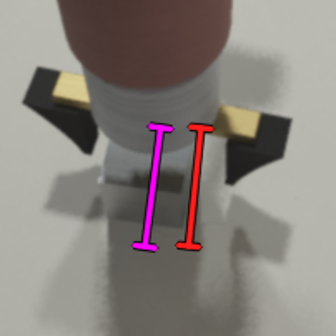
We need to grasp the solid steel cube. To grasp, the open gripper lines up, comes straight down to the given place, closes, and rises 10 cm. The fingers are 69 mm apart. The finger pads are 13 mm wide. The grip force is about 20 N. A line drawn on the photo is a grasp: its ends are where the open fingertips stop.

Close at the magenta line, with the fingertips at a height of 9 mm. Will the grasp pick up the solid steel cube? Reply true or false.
true
